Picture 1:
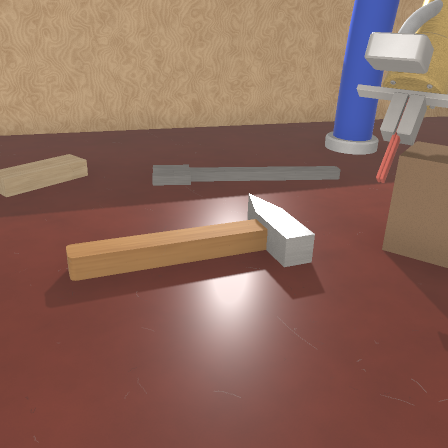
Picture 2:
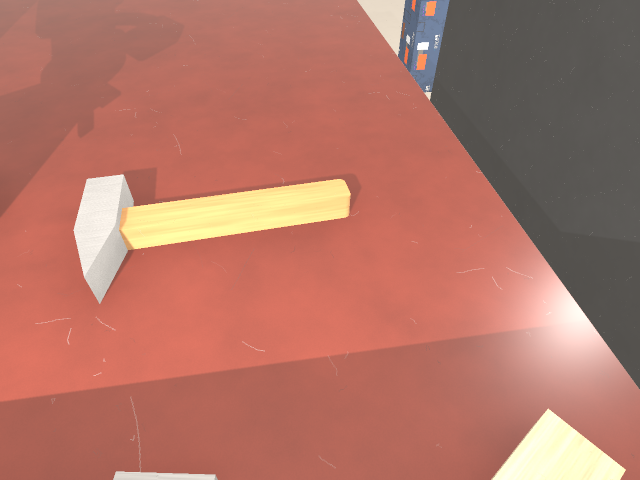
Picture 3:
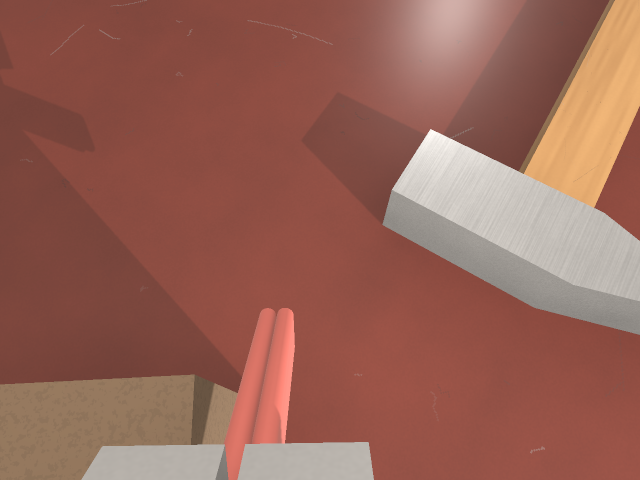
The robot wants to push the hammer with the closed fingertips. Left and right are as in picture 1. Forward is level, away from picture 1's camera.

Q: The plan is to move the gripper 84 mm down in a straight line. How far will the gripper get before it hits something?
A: About 3 mm
